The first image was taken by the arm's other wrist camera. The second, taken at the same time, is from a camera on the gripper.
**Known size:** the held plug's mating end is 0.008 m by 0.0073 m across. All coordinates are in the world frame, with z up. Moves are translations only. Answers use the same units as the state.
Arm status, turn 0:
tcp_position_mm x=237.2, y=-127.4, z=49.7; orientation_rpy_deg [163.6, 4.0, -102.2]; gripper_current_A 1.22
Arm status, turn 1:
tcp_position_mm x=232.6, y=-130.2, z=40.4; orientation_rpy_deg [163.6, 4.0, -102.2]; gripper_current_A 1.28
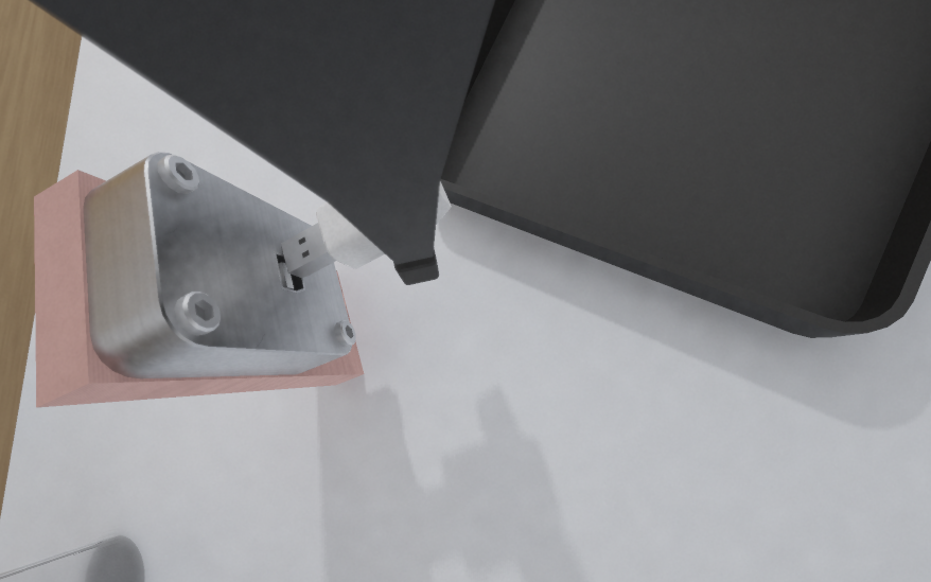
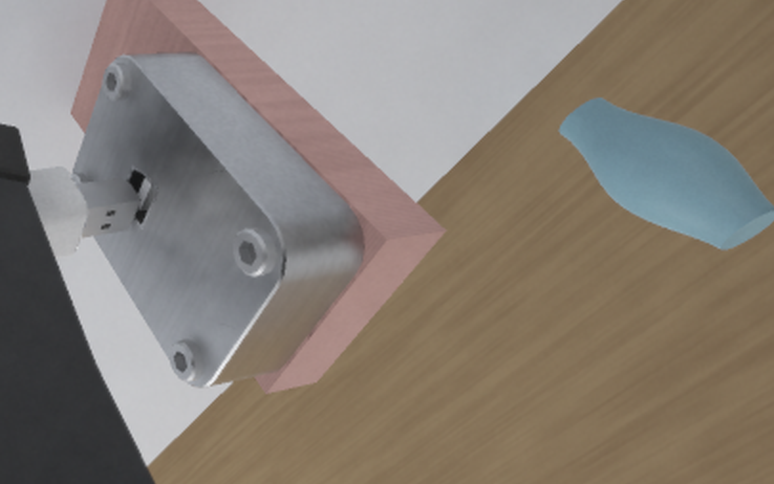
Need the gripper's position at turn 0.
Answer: x=237.2, y=-127.4, z=49.7

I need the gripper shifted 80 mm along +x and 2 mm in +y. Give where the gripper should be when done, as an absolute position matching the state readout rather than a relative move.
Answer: x=312.6, y=-128.2, z=40.4
